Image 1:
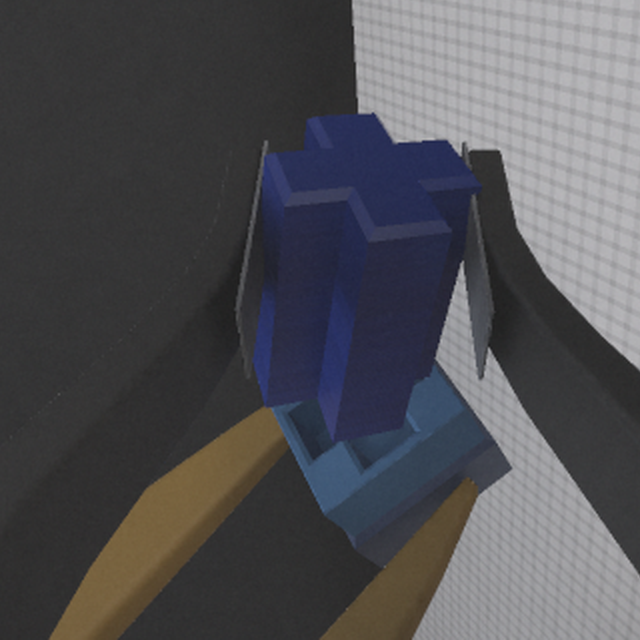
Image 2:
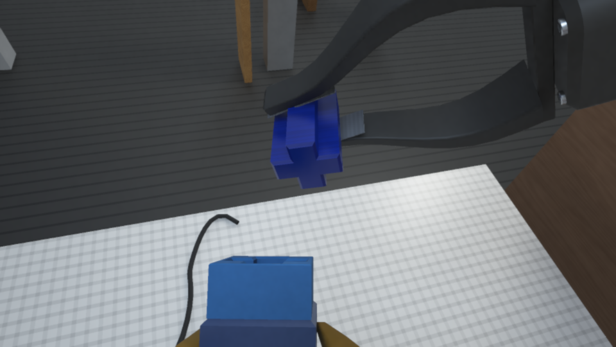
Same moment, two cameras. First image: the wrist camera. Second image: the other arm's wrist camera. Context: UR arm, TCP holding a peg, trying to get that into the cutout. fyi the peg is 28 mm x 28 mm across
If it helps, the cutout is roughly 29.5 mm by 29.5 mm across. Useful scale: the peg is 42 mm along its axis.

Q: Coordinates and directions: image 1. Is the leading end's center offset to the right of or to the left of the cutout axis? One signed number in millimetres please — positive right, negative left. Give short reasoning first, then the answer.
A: Leading end at (339,369), cutout at (354,393)
Gap along the axis ≈ 35.7 mm
Pushed straight in, it lands at (402,441)
Its miss has a component of 47.3 px right
Scale that way ≈ 4.6 px/mm
Offset = 47.3 / 4.6 = 10.3 mm
Answer: 10.3

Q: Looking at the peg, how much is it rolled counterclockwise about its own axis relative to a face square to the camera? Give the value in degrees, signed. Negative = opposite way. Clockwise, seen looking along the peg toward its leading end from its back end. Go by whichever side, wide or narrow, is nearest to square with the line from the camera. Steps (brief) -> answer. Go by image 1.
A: Across its leading end, its midline runs from (264,382) to (409,356)
Square to the camera, that would run from (264,355) to (415,382)
So it's rolled about 25° counterclockwise
Answer: 25

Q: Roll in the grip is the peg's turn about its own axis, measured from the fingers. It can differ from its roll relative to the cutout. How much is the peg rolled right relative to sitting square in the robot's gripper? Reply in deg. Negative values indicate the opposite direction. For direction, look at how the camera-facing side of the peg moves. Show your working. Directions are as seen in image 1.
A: Across its leading end, its midline runs from (264,382) to (409,356)
Square in the fingers, that would run from (263,361) to (415,376)
So it's rolled about 19° right
Answer: 19

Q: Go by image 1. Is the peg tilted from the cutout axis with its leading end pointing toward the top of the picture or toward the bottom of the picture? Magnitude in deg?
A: 16° down

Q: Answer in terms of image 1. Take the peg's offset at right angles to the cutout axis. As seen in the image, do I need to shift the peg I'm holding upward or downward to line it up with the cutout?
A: upward

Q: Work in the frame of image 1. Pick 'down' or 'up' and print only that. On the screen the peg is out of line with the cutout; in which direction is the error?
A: down

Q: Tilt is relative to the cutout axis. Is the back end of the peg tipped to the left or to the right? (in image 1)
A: right

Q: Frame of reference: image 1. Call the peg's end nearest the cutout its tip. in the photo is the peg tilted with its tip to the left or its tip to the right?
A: left

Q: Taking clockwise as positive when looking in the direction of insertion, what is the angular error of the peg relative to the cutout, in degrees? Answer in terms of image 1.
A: 9°

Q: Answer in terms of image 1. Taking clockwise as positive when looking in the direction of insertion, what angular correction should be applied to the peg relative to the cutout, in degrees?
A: -9°
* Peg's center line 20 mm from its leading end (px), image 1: (354,281)
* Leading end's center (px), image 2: (307,169)
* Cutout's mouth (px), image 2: (267,259)
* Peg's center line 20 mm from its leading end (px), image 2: (307,134)
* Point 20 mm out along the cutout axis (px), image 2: (268,207)
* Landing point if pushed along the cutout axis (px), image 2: (306,259)

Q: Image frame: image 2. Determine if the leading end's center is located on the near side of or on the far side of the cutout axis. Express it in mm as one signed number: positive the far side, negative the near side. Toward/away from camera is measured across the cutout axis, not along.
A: 1.9
